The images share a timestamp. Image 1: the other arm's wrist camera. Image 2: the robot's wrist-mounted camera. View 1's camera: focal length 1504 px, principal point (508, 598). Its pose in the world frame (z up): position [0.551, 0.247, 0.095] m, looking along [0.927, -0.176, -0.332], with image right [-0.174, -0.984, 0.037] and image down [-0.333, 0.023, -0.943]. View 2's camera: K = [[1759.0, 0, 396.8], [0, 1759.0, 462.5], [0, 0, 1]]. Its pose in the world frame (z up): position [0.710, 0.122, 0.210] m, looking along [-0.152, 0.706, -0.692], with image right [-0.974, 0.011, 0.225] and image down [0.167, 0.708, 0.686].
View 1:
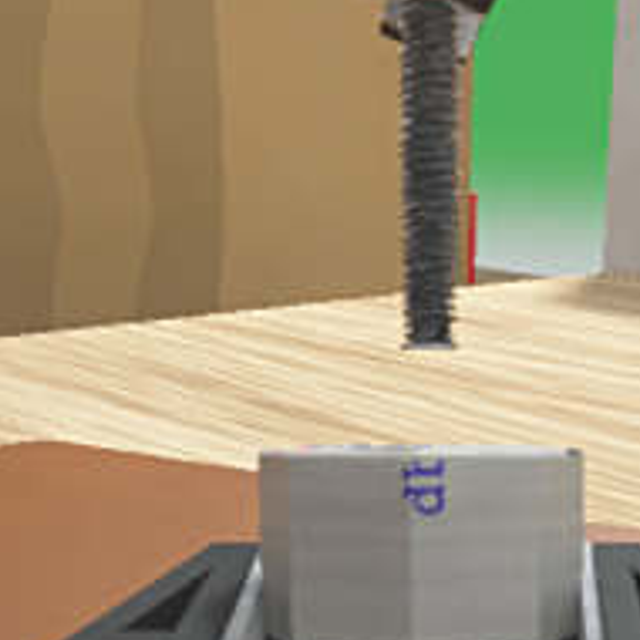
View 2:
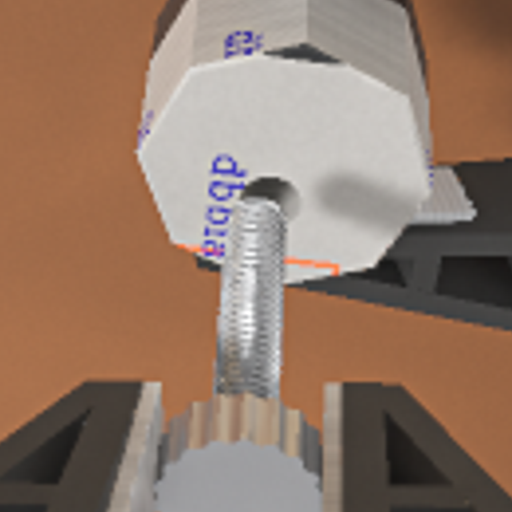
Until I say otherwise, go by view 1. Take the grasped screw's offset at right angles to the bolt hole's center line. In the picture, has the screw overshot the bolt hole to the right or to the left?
It has overshot to the right.
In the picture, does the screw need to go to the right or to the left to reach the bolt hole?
It needs to go to the left.
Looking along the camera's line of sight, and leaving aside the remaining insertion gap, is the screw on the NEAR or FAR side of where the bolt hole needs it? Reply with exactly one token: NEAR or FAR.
FAR
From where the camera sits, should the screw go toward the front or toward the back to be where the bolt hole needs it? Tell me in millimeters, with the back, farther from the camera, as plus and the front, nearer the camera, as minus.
-1 mm
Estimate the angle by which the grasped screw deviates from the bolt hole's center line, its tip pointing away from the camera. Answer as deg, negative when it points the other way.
0
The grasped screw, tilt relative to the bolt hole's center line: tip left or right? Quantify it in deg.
Left, 1 deg
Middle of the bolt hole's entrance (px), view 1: (382, 448)
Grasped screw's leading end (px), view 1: (429, 349)
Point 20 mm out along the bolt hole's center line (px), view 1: (380, 233)
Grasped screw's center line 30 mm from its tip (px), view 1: (431, 22)
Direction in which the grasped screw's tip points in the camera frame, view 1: [-0.01, 0.99, 0.13]
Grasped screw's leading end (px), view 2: (257, 220)
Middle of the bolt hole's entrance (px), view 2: (270, 202)
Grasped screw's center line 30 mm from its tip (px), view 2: (244, 427)
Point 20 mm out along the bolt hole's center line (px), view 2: (263, 326)
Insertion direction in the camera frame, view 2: [-0.02, -0.71, 0.71]
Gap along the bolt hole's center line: 9 mm
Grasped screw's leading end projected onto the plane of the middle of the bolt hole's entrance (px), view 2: (260, 165)
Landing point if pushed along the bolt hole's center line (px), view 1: (430, 448)
